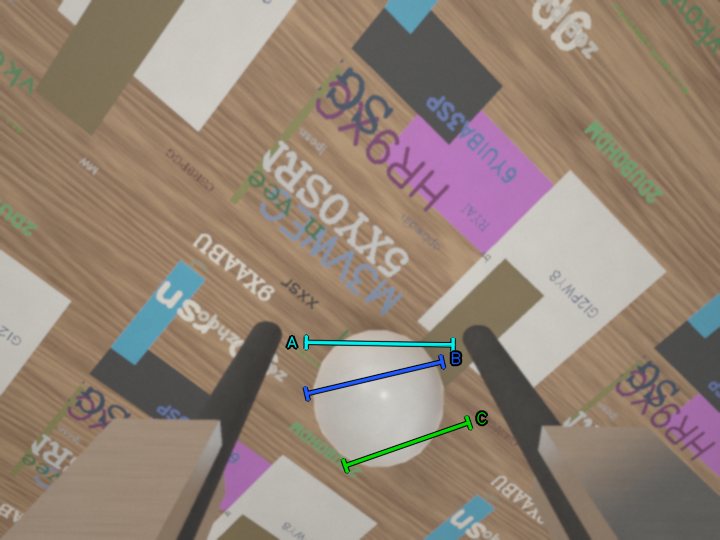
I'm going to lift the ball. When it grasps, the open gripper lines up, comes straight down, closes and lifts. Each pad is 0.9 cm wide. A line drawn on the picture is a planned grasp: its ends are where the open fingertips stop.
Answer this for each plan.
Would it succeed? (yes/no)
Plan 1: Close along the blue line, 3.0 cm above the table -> yes
